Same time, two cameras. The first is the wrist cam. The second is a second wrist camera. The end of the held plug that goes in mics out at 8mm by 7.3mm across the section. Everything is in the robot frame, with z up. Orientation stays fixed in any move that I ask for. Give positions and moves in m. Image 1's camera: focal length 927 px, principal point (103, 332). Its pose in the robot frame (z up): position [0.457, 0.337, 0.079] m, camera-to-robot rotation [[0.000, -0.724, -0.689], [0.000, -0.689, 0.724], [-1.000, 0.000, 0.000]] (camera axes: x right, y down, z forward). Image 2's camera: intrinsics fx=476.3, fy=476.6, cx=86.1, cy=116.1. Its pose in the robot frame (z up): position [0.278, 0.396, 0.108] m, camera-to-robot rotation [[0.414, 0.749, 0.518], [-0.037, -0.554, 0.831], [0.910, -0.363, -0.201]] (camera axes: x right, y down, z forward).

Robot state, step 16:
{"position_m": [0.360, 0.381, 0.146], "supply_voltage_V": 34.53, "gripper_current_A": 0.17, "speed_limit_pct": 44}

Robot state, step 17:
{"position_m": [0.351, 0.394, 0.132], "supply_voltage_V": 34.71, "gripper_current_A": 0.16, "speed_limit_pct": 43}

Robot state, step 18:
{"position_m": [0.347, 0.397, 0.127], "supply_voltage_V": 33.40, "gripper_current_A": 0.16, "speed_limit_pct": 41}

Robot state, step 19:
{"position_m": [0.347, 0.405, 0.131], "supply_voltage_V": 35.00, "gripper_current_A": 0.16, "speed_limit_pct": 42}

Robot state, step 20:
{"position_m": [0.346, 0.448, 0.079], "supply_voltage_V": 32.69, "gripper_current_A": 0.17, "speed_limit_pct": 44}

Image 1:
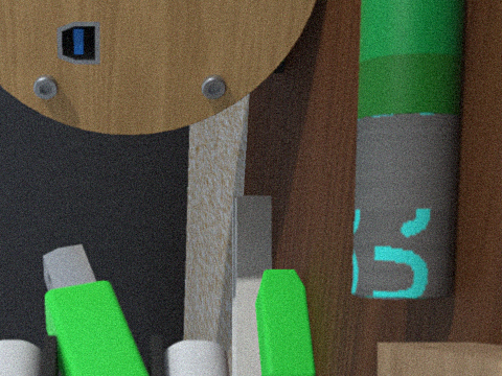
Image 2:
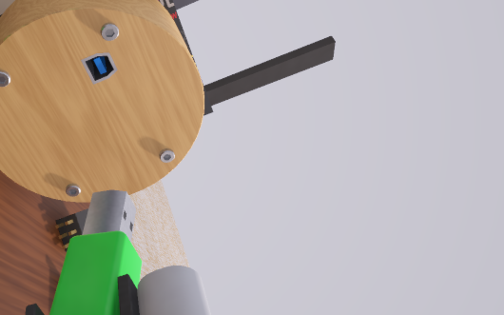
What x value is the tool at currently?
0.346 m
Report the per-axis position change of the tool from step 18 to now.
[-0.001, 0.051, -0.048]
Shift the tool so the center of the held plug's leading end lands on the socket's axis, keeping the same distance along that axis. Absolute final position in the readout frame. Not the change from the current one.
[0.353, 0.448, 0.077]
